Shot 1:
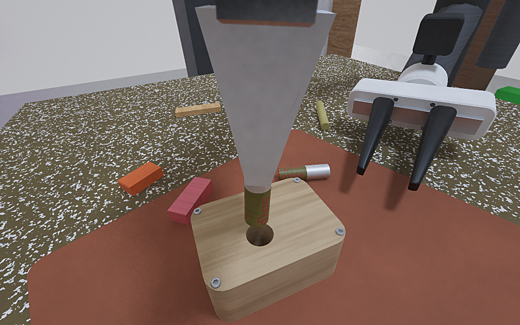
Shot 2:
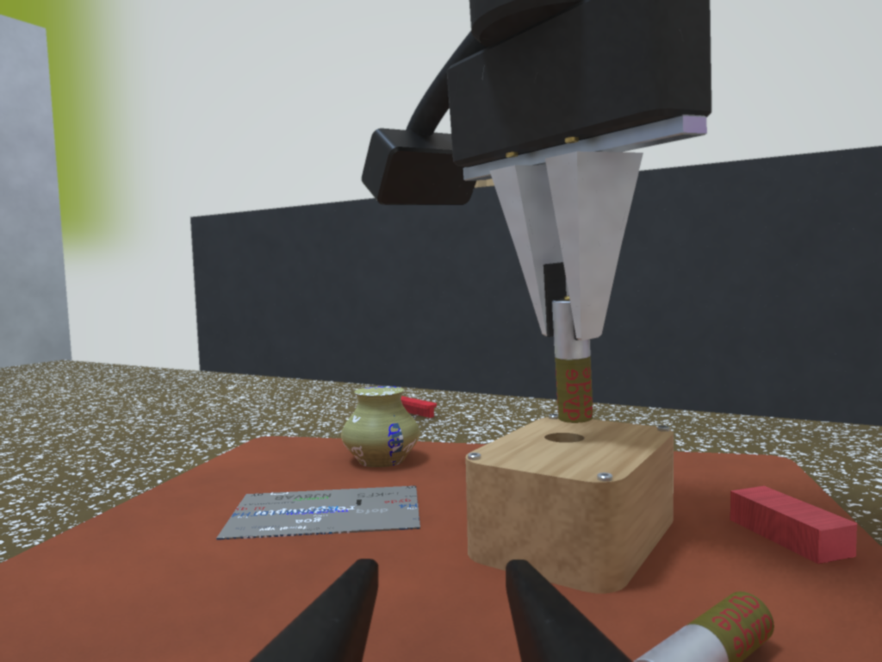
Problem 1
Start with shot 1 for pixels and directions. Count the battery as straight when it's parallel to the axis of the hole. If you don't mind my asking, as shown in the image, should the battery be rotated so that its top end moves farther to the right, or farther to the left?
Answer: Its top end should move 4° farther to the left.
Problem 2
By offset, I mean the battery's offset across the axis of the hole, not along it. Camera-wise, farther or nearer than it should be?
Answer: Farther
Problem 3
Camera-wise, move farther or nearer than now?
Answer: Nearer
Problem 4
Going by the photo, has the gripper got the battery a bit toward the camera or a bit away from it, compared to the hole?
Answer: A bit away from the camera, 5.1 mm.
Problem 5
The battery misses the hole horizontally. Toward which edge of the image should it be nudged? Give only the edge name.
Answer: right
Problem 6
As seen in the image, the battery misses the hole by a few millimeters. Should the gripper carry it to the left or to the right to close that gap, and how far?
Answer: To the right, 1.4 mm
